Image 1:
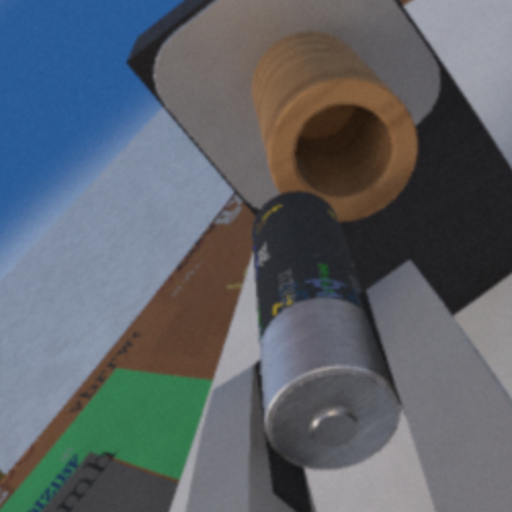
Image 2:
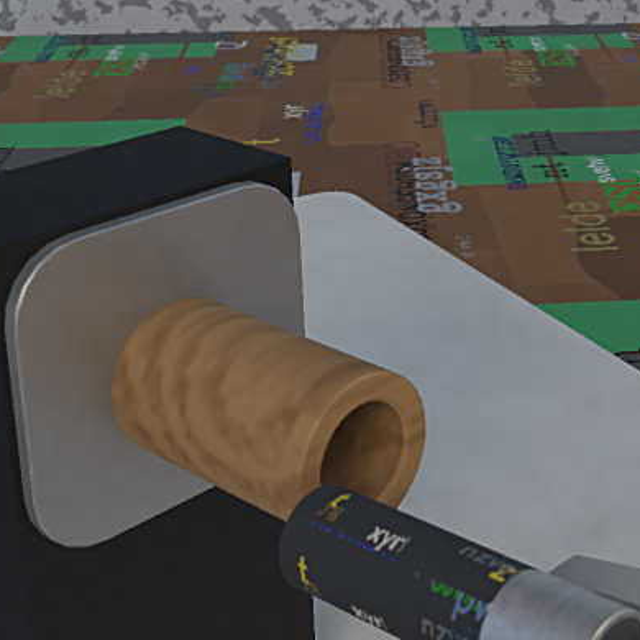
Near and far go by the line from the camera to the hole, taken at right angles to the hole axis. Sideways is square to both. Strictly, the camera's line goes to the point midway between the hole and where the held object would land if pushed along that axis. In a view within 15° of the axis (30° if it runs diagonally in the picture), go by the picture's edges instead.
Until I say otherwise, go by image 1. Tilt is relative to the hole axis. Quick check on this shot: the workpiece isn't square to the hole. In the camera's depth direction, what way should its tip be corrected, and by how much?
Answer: Toward the camera, 2°
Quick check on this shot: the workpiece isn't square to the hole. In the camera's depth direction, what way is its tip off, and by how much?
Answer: Away from the camera, 2°
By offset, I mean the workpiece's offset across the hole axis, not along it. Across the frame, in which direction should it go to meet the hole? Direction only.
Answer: right
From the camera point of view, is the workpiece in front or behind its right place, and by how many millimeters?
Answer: Behind, 7.6 mm
